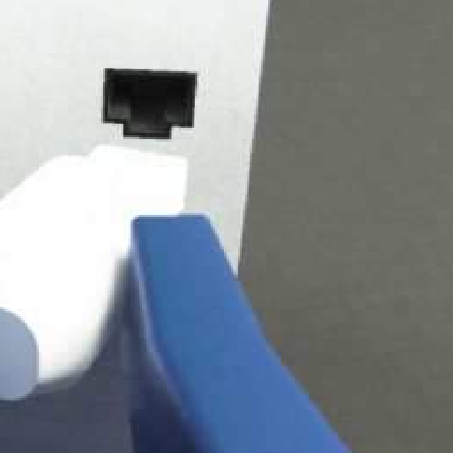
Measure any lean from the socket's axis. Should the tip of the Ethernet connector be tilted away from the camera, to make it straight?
No
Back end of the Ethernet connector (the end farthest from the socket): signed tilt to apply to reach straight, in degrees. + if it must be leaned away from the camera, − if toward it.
4.8°
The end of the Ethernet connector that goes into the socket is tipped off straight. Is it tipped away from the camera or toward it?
away
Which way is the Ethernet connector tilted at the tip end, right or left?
Right
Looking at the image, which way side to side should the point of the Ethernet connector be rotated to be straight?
Left
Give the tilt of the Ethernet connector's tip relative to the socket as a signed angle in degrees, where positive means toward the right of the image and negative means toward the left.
+16.5°
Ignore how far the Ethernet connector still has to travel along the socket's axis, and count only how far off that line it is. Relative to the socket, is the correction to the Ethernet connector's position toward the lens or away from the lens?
Away from the lens
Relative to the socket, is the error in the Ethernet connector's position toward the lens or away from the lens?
Toward the lens
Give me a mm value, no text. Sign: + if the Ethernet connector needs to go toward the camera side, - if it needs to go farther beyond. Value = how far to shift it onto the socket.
-0.9
